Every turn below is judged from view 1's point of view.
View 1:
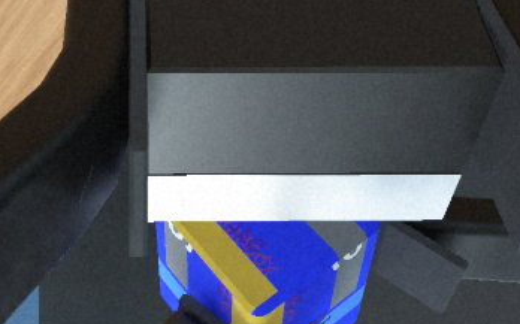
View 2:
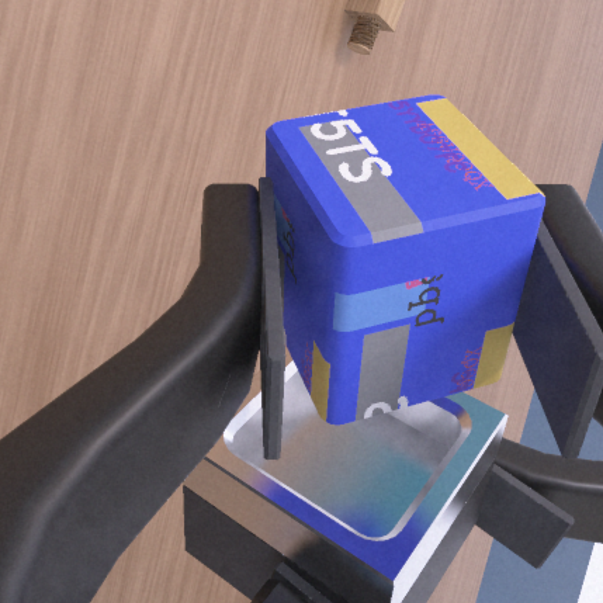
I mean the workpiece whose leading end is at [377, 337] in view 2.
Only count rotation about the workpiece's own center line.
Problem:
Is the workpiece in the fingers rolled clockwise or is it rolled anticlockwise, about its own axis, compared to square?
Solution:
Clockwise
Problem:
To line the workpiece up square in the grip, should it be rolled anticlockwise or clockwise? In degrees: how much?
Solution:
Anticlockwise, 17°
